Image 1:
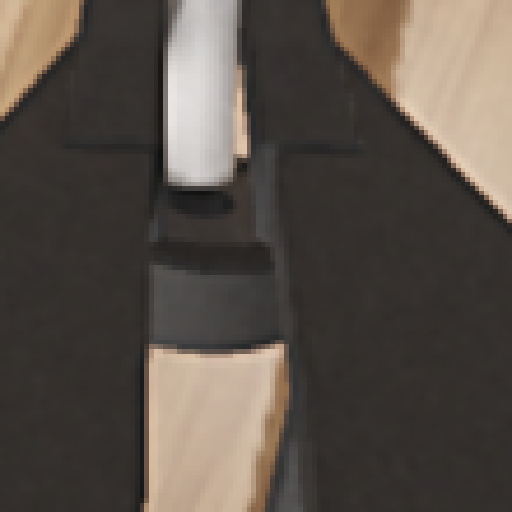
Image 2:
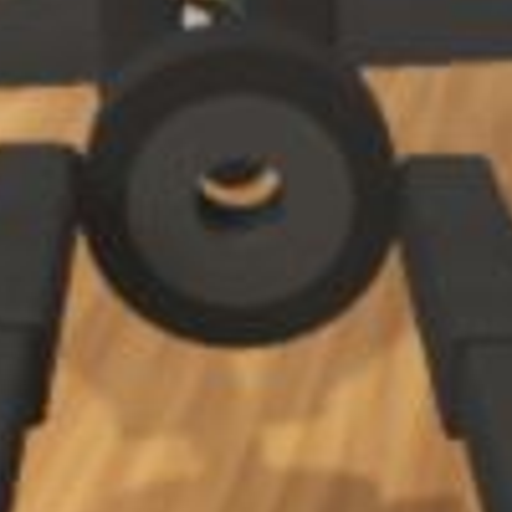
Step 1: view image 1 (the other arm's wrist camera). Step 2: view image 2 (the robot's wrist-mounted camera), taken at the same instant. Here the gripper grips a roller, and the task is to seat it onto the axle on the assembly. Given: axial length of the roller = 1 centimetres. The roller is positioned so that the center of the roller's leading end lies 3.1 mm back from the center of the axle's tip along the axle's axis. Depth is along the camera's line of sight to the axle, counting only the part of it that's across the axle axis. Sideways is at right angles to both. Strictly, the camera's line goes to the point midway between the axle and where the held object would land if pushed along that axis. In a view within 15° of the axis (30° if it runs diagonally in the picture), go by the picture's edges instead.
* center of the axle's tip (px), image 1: (197, 171)
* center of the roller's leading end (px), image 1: (196, 199)
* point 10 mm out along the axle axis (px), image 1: (194, 260)
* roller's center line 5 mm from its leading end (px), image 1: (188, 243)
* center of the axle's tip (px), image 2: (234, 152)
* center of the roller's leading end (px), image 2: (238, 164)
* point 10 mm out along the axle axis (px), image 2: (249, 188)
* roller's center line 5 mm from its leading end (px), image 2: (239, 183)
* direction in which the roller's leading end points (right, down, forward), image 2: [0.02, -0.26, 0.97]
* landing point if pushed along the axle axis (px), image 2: (234, 153)
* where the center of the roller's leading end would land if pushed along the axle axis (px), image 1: (197, 171)

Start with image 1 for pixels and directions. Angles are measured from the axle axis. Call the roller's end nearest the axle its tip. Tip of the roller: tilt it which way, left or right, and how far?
7° to the left

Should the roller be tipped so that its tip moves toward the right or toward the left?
Its tip should move toward the left.

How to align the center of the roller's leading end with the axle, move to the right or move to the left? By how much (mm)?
0.0 mm

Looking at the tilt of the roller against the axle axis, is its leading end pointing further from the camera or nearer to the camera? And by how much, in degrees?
1° nearer
